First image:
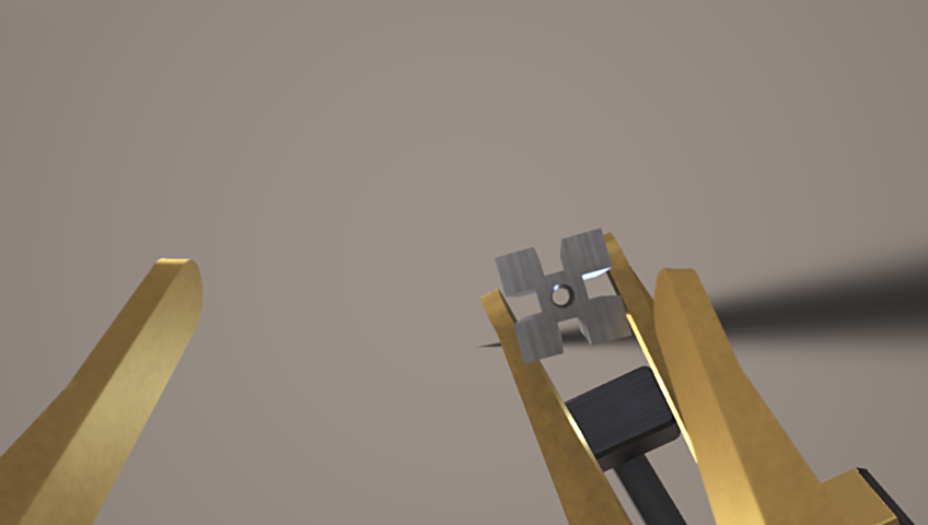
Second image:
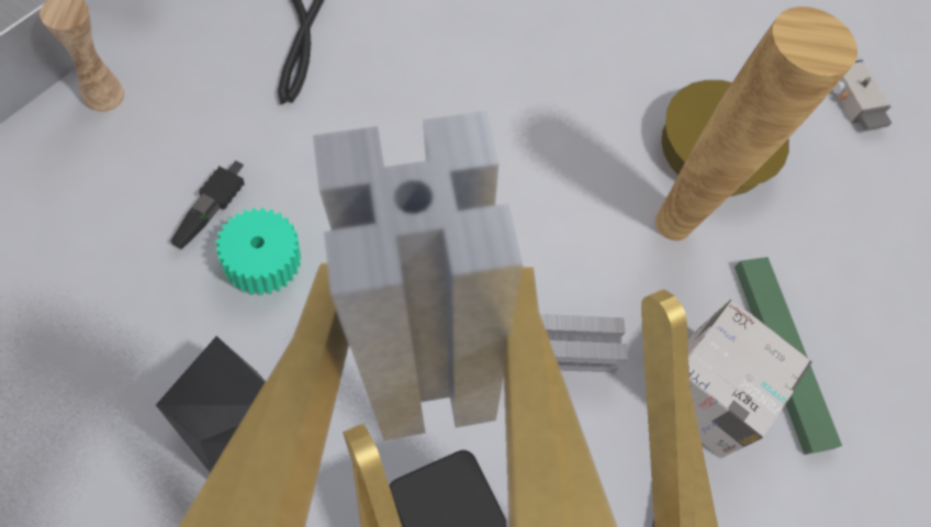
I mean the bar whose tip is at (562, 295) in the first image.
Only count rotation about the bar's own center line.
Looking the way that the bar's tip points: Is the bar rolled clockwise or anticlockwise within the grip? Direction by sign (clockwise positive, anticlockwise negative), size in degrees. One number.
-12

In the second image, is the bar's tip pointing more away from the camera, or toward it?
away

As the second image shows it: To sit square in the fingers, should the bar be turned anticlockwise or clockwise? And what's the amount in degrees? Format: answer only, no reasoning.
12° clockwise

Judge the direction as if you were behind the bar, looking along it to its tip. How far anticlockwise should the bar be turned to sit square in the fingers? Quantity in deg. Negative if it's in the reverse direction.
-12
